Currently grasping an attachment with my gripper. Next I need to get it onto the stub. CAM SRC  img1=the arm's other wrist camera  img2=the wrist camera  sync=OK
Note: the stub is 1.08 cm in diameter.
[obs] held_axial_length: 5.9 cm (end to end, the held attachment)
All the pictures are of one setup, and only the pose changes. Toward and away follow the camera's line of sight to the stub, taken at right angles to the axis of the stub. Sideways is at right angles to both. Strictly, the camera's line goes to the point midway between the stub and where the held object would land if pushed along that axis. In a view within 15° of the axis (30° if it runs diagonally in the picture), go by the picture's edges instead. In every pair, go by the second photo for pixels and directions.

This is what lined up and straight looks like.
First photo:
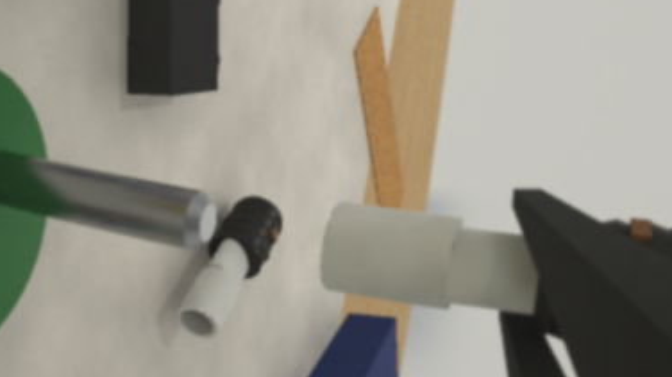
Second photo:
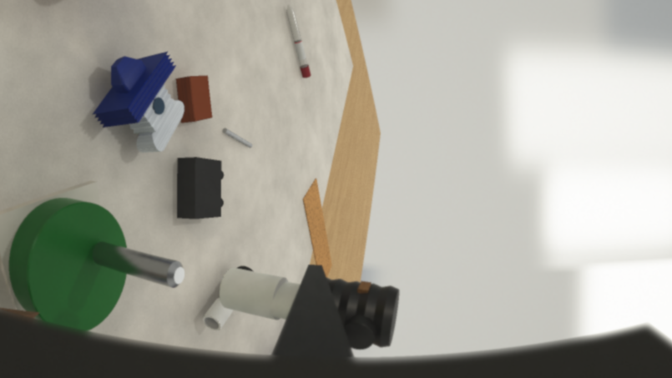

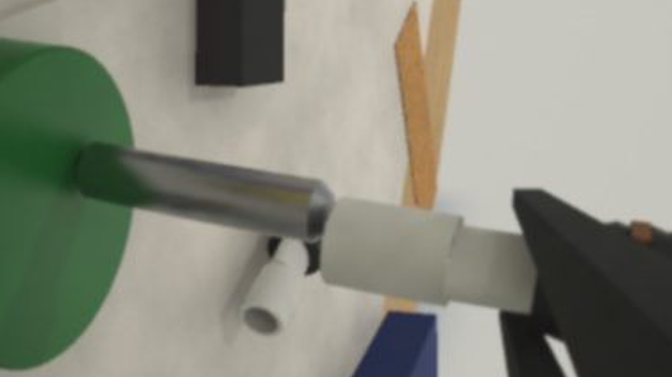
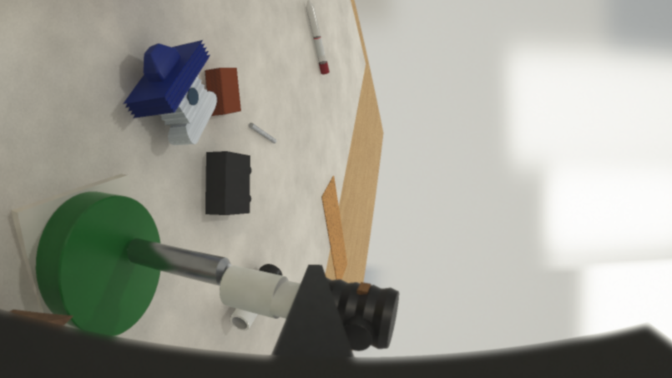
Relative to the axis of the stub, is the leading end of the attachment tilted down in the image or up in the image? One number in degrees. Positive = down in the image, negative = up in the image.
-1
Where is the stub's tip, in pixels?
(228, 272)
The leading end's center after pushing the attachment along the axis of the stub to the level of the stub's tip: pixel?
(226, 284)
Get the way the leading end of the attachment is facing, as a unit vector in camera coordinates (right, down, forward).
[-0.95, -0.11, 0.30]
